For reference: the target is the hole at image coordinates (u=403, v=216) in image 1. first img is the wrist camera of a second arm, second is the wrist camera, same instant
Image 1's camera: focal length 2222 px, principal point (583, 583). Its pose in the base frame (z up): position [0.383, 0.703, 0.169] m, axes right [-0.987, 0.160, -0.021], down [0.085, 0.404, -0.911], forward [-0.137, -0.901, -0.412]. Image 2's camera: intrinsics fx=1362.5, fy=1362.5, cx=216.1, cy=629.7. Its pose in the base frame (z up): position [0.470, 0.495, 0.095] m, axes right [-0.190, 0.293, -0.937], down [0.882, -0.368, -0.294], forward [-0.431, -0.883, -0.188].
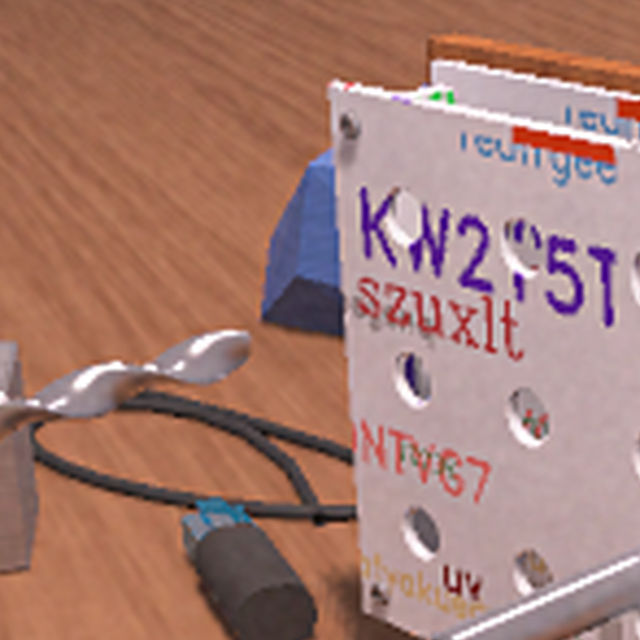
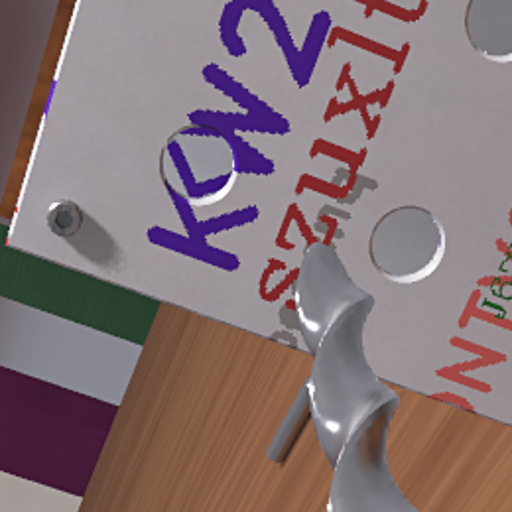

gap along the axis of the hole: 0.0314 m
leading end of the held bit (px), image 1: (243, 348)
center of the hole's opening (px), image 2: (198, 165)
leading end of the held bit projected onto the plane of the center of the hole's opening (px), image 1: (410, 298)
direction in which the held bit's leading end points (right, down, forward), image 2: [-0.02, -0.62, 0.78]
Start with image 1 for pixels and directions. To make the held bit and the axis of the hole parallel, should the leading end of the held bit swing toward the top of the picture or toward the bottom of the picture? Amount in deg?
0°
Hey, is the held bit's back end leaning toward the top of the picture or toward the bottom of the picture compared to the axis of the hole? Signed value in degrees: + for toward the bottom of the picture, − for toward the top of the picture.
0
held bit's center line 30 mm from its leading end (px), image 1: (48, 405)
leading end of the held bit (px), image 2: (329, 274)
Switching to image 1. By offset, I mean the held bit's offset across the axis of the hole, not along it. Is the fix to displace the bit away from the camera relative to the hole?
No
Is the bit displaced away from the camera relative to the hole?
Yes
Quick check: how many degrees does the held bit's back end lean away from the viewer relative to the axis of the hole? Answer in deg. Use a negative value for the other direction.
9
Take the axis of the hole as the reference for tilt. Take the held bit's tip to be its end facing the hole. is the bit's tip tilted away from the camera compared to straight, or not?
no
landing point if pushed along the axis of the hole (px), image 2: (304, 198)
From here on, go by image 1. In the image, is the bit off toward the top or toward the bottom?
Bottom
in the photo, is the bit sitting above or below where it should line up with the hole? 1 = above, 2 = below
2
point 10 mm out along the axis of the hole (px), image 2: (199, 184)
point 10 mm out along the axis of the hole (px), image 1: (351, 230)
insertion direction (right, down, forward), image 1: [0.70, -0.31, 0.64]
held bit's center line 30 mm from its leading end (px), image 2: (362, 440)
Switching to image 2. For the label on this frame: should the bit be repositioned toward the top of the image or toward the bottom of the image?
Top
